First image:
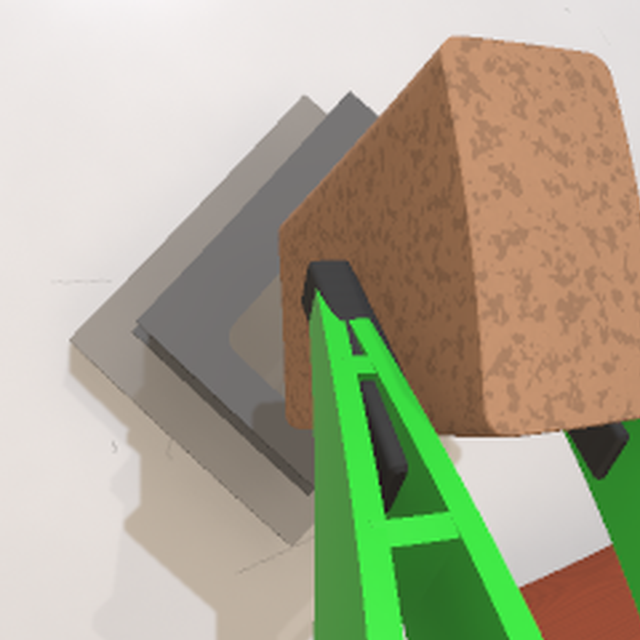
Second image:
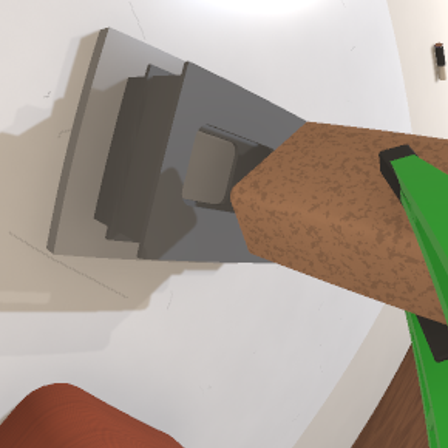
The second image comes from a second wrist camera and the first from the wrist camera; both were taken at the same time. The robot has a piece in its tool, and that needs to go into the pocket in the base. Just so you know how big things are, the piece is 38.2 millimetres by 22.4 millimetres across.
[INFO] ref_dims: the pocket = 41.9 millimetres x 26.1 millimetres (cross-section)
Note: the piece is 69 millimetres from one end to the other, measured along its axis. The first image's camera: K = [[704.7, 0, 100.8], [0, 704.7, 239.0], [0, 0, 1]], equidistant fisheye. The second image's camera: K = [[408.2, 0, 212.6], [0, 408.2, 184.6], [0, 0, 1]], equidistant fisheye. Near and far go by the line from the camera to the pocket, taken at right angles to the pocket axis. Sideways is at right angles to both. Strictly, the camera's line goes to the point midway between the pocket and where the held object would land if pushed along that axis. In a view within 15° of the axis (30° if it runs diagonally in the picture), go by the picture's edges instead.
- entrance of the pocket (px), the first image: [325, 309]
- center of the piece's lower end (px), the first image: [340, 321]
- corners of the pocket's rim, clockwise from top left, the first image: [338, 204], [418, 280], [307, 419], [220, 338]
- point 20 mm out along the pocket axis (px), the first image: [355, 293]
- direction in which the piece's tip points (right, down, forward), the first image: [0.00, 0.24, 0.97]
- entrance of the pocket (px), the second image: [234, 174]
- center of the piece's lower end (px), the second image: [282, 185]
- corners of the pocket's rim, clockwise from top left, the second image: [199, 120], [278, 150], [262, 217], [178, 204]
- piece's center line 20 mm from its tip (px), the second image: [344, 199]
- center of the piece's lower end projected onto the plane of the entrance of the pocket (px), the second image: [217, 170]
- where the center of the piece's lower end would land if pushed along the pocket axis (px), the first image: [301, 337]
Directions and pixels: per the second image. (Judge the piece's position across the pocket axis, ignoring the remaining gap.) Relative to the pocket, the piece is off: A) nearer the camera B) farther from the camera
A
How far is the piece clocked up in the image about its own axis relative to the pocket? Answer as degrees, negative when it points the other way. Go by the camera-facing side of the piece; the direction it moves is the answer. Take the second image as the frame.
-43.9
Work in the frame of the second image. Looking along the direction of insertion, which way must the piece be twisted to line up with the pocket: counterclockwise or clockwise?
clockwise
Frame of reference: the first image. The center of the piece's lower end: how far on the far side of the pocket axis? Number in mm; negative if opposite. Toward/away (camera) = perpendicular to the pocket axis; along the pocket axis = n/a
-8
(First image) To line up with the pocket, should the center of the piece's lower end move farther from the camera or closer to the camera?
farther
